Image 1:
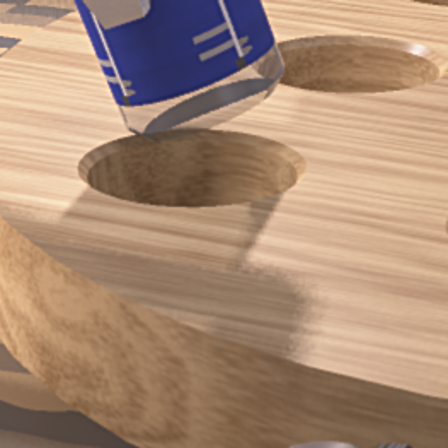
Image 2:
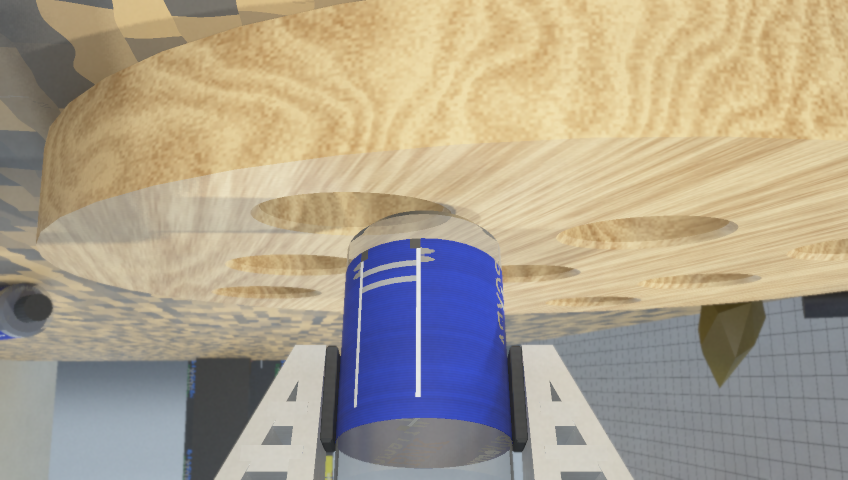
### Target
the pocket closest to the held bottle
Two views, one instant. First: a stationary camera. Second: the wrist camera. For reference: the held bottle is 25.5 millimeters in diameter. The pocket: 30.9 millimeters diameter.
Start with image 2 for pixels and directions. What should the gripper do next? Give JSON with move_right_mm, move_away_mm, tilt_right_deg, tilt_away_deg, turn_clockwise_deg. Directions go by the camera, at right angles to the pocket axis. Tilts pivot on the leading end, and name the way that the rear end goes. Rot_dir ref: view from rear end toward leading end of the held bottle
{"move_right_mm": -12.0, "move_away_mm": -0.2, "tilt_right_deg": 1, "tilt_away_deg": 21, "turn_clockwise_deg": 0}
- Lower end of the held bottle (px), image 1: [209, 108]
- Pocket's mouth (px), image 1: [192, 166]
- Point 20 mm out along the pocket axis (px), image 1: [190, 31]
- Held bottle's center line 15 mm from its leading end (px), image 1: [173, 14]
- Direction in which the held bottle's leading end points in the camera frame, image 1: [0.34, 0.85, 0.40]
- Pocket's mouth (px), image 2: [352, 216]
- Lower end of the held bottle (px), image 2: [424, 245]
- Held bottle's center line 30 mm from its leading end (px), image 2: [424, 420]
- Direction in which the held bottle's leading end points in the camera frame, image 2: [0.00, -0.86, 0.52]
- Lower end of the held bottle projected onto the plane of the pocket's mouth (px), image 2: [423, 216]
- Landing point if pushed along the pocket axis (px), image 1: [209, 139]
